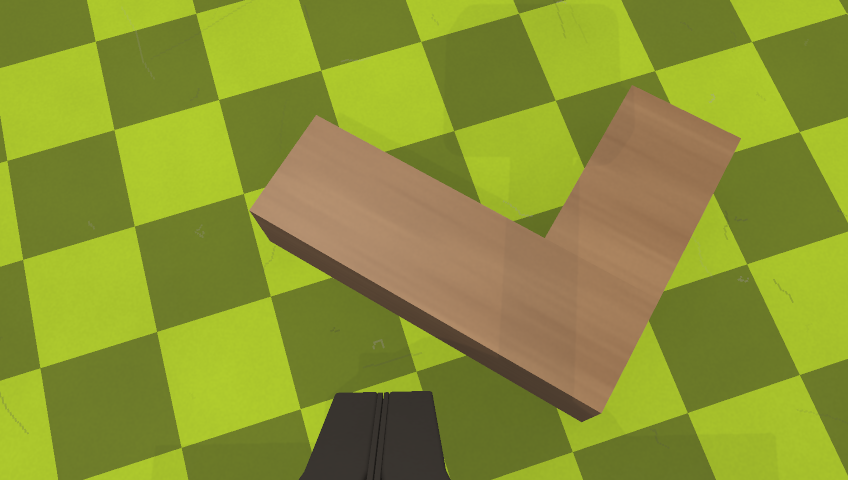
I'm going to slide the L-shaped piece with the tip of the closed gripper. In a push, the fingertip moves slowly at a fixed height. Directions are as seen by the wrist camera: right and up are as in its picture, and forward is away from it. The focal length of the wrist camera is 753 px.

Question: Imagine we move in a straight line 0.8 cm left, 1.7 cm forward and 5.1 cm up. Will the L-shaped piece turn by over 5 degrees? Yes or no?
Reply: Yes

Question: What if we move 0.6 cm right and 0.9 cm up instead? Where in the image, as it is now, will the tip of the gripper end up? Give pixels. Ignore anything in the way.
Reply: [415, 401]

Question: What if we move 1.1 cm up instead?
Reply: [385, 391]

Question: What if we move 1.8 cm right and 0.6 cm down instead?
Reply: [476, 477]
